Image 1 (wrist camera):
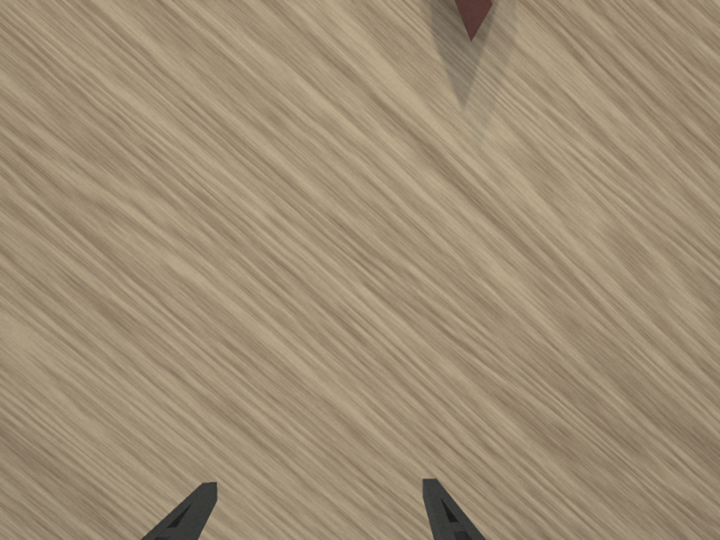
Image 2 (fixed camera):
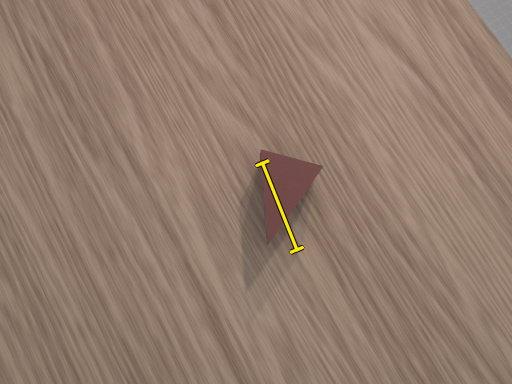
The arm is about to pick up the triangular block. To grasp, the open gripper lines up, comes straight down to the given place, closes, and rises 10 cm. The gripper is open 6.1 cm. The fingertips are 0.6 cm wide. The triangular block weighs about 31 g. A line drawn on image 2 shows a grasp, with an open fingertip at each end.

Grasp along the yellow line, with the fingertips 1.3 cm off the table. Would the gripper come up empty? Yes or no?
Yes
